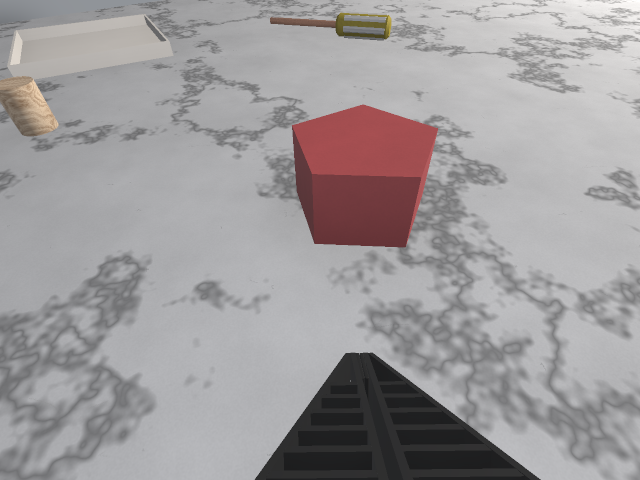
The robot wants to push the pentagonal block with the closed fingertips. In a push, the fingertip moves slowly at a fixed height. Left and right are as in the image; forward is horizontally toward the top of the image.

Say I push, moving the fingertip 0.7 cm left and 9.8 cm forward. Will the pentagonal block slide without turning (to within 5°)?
No

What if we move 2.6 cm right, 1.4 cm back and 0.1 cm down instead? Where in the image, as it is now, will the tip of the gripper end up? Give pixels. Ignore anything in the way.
(446, 409)
